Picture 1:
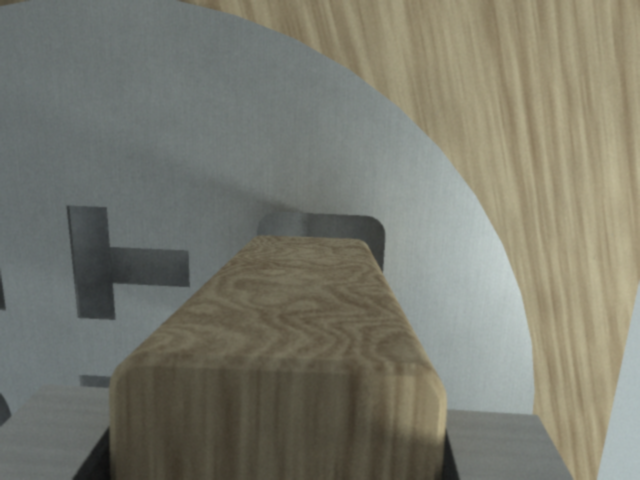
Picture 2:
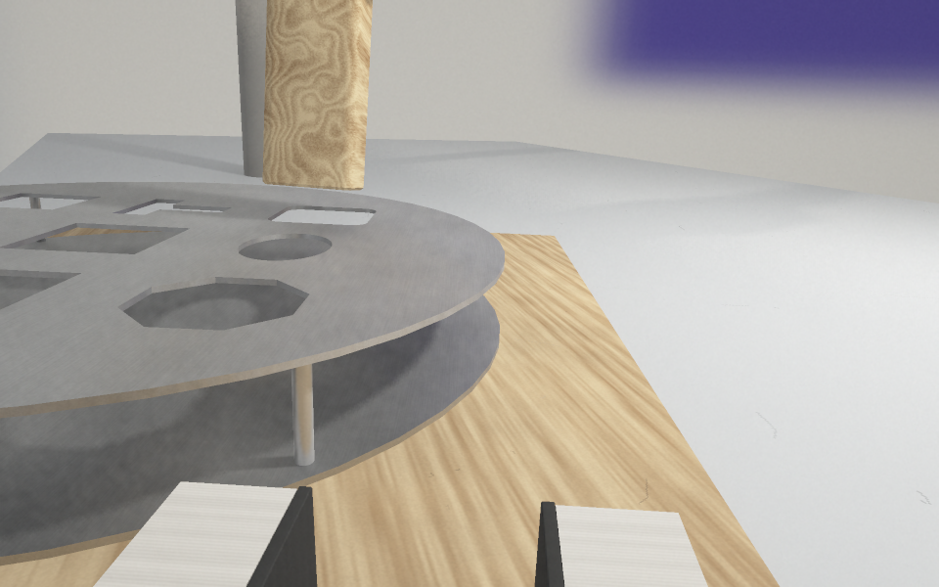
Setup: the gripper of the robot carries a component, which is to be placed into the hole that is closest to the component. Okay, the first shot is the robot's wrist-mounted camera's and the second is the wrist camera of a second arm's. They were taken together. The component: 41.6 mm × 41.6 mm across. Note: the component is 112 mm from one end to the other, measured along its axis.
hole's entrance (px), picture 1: (319, 275)
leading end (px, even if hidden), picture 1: (307, 296)
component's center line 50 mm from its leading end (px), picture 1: (299, 346)
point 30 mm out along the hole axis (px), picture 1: (315, 306)
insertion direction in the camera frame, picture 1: [0.05, -0.26, 0.96]
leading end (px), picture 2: (315, 187)
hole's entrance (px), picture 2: (324, 214)
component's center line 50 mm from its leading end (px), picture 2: (319, 80)
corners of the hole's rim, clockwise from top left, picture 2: (263, 220), (290, 205), (378, 209), (364, 225)
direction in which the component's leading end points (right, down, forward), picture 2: [-0.08, 0.98, 0.17]
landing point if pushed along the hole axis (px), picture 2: (316, 215)
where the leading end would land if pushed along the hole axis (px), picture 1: (309, 282)
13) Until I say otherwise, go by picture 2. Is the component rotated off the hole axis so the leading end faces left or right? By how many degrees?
left, 3°
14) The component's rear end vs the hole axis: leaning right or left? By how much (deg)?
right, 3°
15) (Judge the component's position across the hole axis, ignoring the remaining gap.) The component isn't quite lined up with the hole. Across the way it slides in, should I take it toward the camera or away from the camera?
away
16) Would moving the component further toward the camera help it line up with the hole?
No
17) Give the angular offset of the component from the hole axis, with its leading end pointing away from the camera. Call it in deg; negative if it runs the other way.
-7
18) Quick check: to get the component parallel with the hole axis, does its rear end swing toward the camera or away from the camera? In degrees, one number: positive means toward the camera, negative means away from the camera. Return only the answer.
7
